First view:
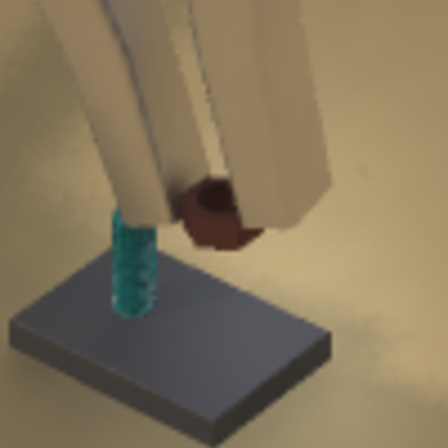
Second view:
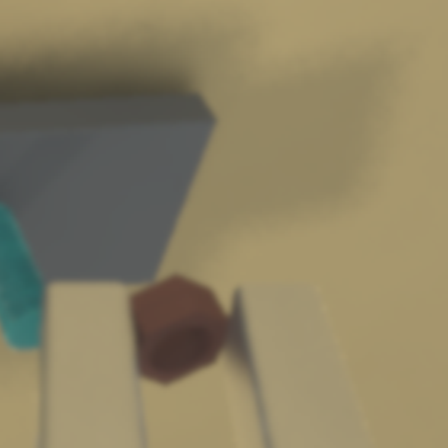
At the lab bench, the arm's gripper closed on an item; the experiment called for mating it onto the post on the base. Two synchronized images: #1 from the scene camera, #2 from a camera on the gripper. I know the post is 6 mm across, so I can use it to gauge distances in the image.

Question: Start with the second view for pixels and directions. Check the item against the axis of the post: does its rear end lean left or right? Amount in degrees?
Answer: 0 degrees
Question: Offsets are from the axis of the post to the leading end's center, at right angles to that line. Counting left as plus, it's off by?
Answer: -12.3 mm
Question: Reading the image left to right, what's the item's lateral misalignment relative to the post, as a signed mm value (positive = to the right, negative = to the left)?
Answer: +12.3 mm
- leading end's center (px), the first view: (222, 230)
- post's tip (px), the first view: (134, 213)
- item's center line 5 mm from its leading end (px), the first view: (223, 198)
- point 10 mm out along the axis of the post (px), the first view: (134, 150)
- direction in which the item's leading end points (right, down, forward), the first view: [0.02, 0.76, 0.65]
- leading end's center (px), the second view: (160, 309)
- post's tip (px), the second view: (33, 332)
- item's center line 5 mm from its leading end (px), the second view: (181, 348)
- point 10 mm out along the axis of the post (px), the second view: (69, 415)
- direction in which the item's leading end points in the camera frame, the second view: [-0.29, -0.60, 0.74]
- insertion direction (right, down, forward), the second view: [-0.29, -0.60, 0.74]
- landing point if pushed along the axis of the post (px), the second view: (155, 299)
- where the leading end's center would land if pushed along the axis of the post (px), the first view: (222, 238)
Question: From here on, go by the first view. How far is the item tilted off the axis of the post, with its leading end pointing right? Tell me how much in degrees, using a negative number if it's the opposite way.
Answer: 0
